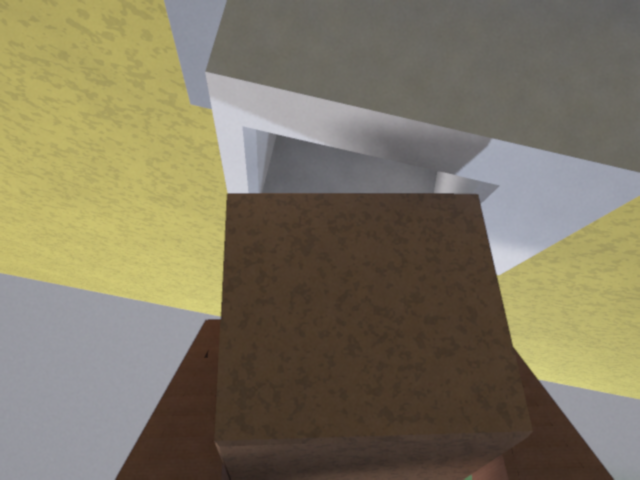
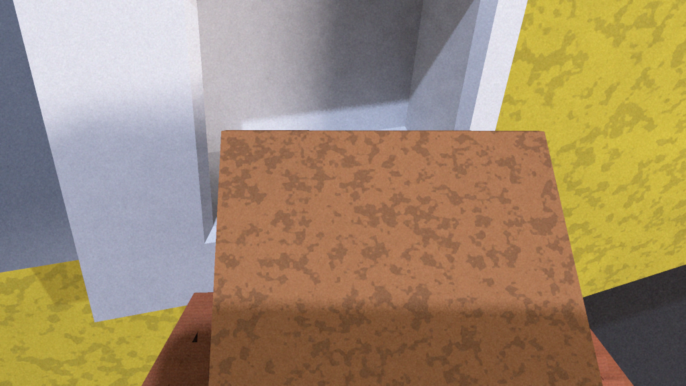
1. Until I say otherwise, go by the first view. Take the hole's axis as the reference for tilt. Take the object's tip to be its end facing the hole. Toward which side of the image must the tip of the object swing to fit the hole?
Right

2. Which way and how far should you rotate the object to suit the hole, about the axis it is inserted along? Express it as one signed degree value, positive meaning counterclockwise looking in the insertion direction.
-3°

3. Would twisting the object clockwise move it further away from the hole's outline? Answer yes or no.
No

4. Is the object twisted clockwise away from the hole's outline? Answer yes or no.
No

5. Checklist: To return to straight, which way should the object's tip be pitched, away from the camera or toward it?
The tip should be pitched 16° toward the camera.

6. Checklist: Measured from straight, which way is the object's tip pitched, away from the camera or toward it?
The tip is pitched 16° away from the camera.

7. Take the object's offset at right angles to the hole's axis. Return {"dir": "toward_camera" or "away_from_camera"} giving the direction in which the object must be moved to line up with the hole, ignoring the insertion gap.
{"dir": "away_from_camera"}
